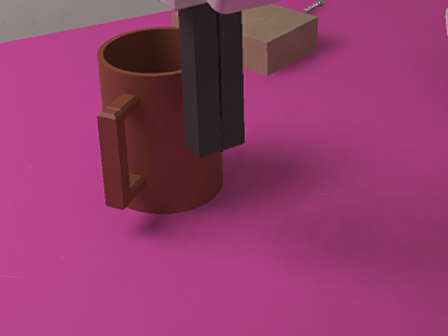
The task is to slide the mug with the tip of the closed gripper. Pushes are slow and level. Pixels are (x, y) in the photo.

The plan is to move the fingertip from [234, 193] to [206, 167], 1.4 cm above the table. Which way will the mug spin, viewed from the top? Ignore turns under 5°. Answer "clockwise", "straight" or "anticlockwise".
anticlockwise
